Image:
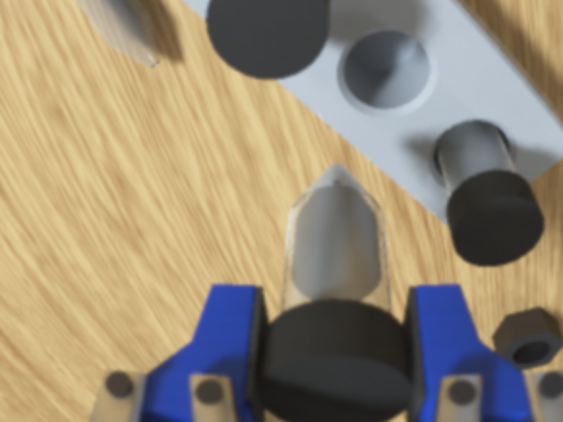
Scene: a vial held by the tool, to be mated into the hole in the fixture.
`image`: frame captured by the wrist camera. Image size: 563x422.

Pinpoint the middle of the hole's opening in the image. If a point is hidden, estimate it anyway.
(387, 74)
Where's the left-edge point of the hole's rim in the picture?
(343, 77)
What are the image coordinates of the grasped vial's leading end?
(336, 172)
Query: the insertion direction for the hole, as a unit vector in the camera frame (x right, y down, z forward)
[0.01, -0.53, 0.85]
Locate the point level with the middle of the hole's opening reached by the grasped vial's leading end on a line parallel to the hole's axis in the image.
(336, 113)
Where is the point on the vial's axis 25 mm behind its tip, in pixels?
(336, 238)
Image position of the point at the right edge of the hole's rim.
(431, 70)
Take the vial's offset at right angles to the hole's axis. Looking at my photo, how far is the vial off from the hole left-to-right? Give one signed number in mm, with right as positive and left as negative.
-16.1 mm
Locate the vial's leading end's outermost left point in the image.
(326, 173)
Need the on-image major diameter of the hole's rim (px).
88 px
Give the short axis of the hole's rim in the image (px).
78 px
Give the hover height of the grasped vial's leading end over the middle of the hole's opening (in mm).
29.9 mm
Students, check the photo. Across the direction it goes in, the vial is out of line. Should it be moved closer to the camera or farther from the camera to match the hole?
Closer
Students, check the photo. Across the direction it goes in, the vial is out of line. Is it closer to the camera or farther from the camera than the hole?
Farther
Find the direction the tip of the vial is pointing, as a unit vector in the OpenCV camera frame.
[0.01, -0.53, 0.85]
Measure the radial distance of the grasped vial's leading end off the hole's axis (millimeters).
19.9 mm
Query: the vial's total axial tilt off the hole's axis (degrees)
0 deg
